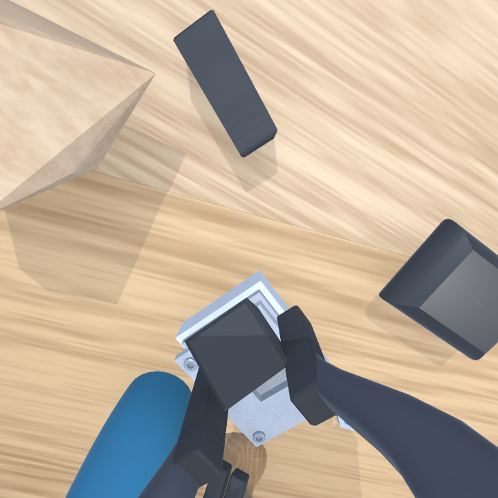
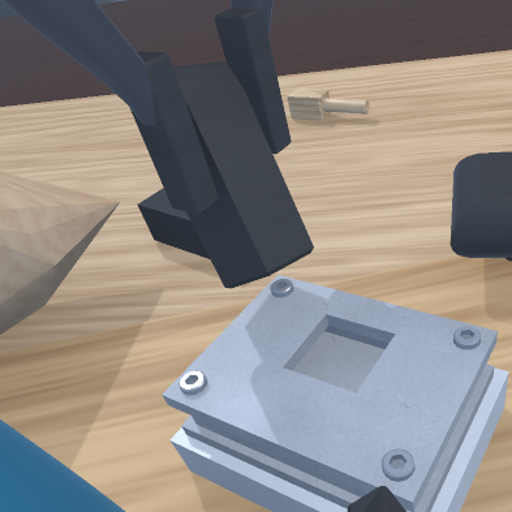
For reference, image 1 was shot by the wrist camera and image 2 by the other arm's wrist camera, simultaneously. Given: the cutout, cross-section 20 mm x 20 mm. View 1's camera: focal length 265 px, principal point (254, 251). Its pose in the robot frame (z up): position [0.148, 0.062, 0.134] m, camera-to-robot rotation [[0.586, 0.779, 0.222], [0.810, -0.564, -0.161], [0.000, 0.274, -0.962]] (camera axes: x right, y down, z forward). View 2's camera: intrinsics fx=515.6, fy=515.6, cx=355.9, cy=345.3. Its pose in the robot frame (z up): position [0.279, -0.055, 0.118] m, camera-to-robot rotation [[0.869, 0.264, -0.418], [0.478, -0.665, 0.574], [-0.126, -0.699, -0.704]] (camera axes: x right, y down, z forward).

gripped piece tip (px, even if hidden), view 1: (252, 339)
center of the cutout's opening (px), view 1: (265, 377)
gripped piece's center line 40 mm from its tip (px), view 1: (240, 348)
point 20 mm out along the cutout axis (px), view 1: (267, 415)
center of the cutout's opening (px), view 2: (339, 350)
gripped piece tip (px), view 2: (271, 270)
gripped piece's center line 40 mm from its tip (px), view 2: (197, 116)
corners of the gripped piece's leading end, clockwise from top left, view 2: (231, 288), (272, 266), (310, 253), (269, 275)
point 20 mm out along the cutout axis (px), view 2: (325, 285)
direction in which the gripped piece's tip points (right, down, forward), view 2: [0.39, 0.88, 0.27]
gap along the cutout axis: 9.4 mm
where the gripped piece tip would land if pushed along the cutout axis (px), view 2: (279, 298)
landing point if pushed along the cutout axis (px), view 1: (252, 326)

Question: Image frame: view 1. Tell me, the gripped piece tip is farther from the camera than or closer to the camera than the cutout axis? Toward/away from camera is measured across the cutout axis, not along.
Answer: closer

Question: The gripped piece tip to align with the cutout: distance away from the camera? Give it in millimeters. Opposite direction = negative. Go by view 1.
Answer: 27.2

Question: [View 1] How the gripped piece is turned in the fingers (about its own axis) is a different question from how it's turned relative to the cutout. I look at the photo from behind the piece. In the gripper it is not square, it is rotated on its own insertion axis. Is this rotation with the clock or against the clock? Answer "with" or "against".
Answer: against

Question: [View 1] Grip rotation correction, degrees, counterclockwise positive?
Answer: -3.4°

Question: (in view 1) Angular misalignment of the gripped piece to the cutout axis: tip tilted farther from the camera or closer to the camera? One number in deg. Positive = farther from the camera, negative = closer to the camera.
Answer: 31.0

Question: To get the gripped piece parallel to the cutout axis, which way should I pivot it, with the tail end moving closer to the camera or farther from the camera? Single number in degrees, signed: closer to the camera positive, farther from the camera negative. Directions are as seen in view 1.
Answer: -31.0

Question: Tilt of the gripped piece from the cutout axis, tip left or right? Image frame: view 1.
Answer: right

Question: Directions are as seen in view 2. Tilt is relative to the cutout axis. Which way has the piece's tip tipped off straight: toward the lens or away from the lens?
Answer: Toward the lens, by 29.6°.

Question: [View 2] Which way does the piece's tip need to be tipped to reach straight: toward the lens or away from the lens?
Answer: Away from the lens, by 29.6°.
